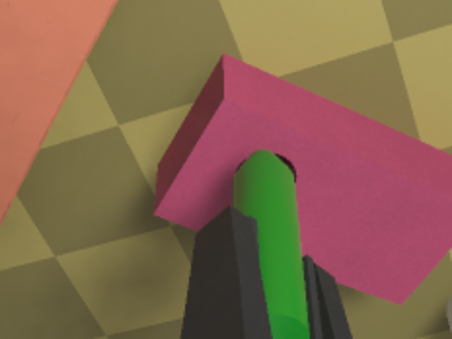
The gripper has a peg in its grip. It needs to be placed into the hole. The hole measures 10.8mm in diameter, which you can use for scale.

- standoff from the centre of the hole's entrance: 0.2 mm
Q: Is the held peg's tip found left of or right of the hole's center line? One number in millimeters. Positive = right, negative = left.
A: -0.3
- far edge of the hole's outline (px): [267, 201]
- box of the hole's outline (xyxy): [234, 152, 296, 201]
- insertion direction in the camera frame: [0.00, -0.54, 0.84]
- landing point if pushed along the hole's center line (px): [262, 160]
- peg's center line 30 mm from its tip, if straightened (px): [271, 286]
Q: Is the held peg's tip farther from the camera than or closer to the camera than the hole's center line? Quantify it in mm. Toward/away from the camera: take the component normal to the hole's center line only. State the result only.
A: closer, 3.8 mm
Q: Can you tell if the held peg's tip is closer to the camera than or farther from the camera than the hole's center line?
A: closer
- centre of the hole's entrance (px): [265, 177]
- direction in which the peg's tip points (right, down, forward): [0.01, -0.54, 0.84]
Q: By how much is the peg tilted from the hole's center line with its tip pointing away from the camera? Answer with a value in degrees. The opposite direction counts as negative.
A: 0
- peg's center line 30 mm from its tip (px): [269, 286]
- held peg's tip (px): [262, 160]
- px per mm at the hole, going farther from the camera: 4.6
